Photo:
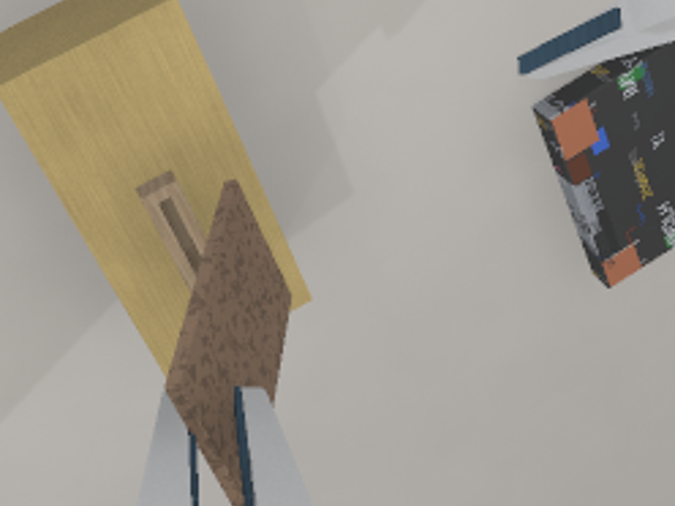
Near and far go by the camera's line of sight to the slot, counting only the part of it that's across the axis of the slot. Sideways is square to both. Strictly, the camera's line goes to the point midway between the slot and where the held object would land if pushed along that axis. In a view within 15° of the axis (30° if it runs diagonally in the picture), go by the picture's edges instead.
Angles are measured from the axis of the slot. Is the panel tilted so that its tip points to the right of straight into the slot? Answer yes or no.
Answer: yes

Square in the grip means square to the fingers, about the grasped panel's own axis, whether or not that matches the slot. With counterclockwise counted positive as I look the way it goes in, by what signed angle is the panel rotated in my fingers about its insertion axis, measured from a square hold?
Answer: 24°

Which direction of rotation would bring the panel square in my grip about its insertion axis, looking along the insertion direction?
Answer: Clockwise

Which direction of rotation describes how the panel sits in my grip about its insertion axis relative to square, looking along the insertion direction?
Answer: Counterclockwise

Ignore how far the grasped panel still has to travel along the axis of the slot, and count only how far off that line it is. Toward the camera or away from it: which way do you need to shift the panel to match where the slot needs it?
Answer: Away

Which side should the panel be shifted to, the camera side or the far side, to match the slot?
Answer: The far side, 13 mm.

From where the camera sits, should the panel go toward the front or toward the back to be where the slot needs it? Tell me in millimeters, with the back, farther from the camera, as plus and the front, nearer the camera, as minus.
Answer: +13 mm

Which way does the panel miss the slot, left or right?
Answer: right
